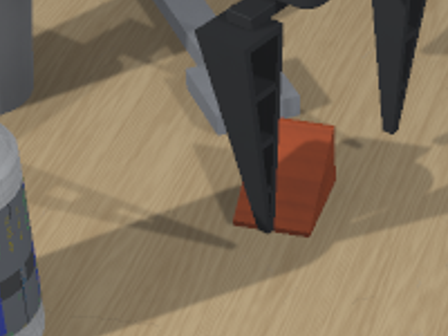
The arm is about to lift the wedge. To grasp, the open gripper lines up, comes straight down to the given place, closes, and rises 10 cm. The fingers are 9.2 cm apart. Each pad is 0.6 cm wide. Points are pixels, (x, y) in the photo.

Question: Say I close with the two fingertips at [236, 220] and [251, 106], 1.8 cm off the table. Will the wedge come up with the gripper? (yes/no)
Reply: no
